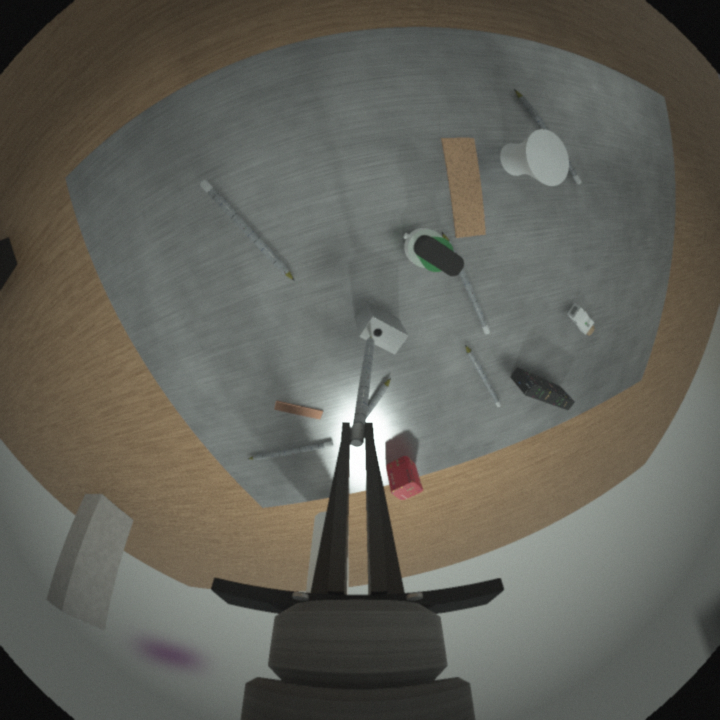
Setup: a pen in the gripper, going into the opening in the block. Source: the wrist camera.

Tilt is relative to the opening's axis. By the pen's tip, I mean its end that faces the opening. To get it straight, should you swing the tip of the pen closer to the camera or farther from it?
closer
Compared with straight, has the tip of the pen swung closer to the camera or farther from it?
farther
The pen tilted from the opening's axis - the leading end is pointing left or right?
right
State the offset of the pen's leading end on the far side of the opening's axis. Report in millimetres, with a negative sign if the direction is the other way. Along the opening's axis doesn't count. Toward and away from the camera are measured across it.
1.4
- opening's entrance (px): (377, 332)
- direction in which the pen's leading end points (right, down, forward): [0.09, -0.48, 0.87]
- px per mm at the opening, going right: 1.0
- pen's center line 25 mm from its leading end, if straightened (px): (374, 348)
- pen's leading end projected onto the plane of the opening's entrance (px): (371, 336)
